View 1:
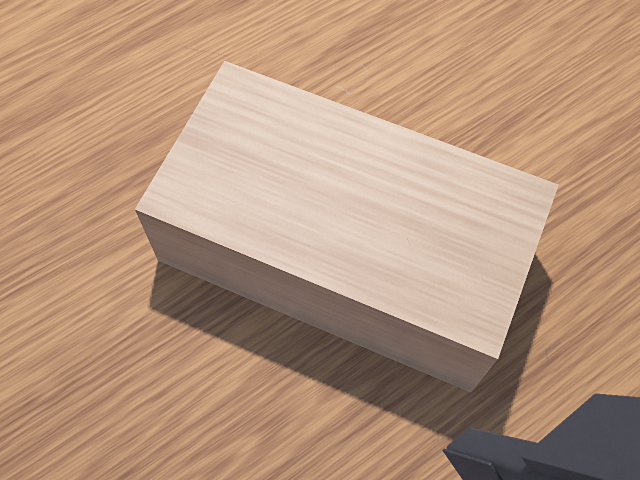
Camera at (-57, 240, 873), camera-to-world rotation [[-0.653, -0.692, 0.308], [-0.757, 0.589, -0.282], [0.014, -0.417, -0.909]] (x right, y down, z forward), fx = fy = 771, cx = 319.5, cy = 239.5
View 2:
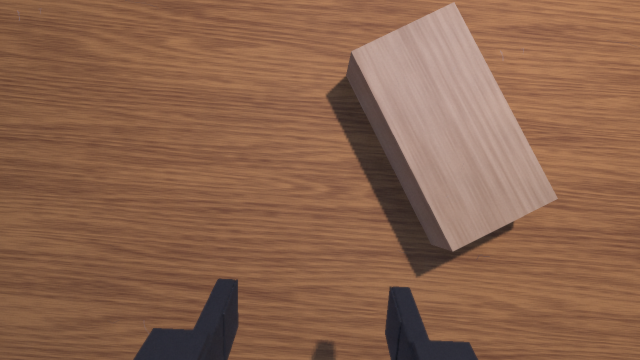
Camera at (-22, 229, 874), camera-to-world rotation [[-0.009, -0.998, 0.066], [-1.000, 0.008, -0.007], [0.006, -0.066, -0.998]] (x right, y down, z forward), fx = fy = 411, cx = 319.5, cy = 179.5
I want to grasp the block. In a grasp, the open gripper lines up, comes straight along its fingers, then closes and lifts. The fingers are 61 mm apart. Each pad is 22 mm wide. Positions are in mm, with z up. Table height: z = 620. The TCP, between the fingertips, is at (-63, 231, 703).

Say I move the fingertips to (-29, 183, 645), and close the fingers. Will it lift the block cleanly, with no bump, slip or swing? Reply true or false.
false

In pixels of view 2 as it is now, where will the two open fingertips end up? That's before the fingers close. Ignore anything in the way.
(345, 217) and (455, 221)

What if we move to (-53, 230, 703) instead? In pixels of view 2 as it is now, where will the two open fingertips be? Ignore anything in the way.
(241, 280) and (390, 287)

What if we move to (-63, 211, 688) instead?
(289, 295) and (426, 301)

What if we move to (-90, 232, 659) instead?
(252, 337) and (371, 343)

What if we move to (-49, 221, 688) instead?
(267, 265) and (404, 271)
